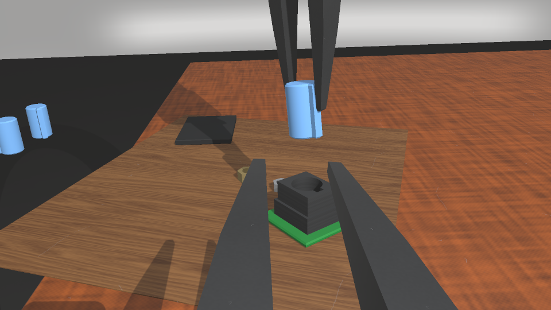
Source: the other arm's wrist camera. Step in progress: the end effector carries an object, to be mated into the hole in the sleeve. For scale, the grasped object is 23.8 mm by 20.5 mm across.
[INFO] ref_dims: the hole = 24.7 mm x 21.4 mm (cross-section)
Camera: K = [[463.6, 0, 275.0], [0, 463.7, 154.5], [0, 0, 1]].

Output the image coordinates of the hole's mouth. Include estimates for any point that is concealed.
(306, 183)

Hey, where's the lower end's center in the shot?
(305, 135)

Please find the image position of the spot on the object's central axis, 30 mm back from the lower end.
(301, 89)

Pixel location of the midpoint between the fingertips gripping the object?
(305, 106)

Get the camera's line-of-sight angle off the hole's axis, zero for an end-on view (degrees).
64.2°

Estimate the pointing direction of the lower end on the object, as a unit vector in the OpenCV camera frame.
[0.10, 0.95, 0.29]

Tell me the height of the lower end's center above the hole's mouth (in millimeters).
36 mm

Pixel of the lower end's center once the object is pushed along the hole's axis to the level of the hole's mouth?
(305, 185)

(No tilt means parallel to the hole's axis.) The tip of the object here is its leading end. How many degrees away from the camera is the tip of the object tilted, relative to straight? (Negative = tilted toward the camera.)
-5.2°

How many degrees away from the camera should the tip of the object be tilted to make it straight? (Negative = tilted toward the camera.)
5.2°

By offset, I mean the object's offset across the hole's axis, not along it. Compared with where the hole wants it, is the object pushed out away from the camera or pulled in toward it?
Pulled in

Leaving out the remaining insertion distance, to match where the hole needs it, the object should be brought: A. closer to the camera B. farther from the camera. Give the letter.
B

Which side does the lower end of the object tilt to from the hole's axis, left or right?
right

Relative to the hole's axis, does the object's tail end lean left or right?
left
